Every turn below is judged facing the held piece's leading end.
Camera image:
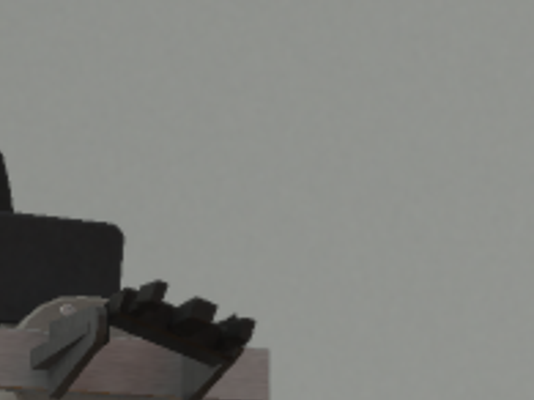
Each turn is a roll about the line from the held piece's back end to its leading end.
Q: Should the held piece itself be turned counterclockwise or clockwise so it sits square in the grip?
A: Counterclockwise
